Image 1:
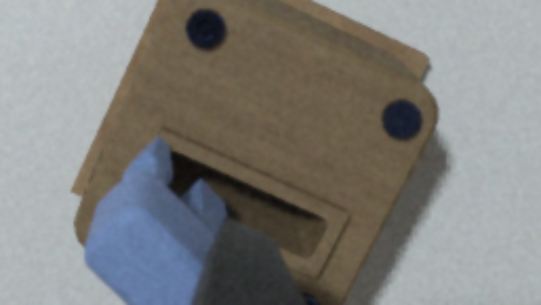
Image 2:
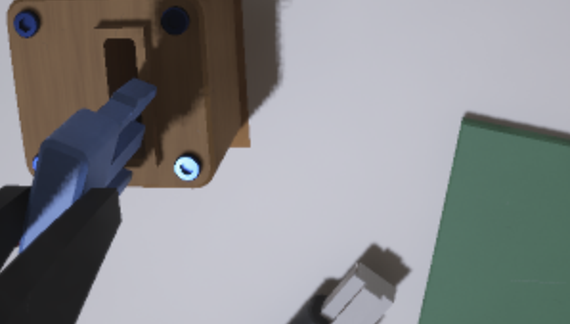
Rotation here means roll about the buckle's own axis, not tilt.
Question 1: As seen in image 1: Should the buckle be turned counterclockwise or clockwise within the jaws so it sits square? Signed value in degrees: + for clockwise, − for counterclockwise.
-21.3

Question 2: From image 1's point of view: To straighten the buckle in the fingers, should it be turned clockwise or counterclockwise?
Counterclockwise

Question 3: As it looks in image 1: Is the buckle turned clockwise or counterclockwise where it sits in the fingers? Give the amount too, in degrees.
Clockwise, 21.3°

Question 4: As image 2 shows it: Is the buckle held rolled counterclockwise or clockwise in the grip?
Clockwise
